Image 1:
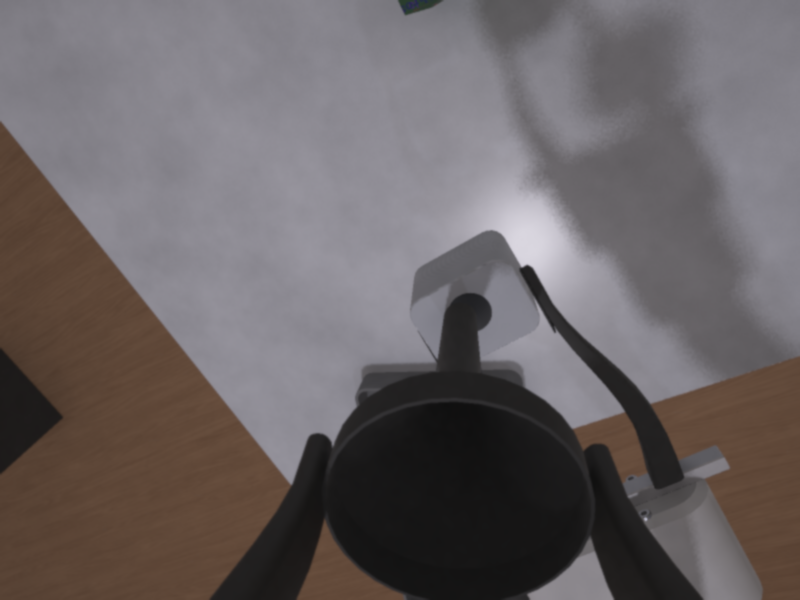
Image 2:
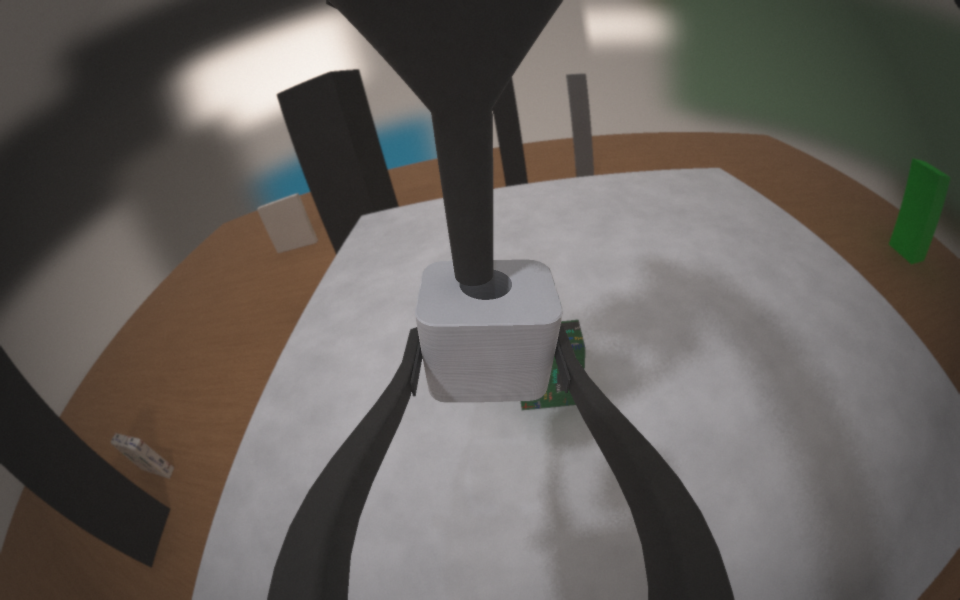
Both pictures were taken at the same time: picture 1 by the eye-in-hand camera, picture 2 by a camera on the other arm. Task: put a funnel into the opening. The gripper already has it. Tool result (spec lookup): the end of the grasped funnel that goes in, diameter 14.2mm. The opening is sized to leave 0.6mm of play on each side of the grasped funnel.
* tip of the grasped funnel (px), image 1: (460, 317)
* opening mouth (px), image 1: (470, 313)
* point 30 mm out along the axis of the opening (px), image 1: (473, 353)
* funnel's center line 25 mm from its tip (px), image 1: (459, 353)
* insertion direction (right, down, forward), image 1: [0.07, -0.40, 0.92]
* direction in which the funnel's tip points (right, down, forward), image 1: [0.10, -0.43, 0.90]
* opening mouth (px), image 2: (485, 283)
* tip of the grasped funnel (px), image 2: (474, 274)
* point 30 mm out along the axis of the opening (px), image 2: (485, 185)
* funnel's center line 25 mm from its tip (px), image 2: (468, 194)
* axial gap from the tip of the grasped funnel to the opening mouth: 2.4 mm
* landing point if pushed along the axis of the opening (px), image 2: (474, 281)
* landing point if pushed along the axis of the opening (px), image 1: (459, 314)

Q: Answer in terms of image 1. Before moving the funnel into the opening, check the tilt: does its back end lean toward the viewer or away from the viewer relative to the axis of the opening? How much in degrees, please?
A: 2° away

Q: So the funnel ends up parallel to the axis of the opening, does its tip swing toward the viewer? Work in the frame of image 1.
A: no

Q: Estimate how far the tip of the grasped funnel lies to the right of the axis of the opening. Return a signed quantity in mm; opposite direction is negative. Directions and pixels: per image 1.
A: -3.6

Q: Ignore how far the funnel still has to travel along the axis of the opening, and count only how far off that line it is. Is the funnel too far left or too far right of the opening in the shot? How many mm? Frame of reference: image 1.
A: Left, 3.6 mm

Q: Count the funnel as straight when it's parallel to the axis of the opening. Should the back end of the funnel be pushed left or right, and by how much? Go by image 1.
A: Right, 2°

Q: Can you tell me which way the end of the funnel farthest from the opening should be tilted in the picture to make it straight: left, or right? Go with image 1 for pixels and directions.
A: Right

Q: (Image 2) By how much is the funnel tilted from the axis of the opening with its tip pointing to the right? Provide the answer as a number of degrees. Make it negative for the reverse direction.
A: +3

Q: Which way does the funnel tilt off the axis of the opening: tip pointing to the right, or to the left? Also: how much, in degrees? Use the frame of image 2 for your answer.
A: 3° right

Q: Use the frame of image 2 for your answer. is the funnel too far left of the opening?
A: yes

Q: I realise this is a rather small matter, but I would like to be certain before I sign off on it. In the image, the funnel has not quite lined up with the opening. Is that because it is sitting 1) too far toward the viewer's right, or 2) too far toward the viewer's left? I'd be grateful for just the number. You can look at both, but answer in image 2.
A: 2
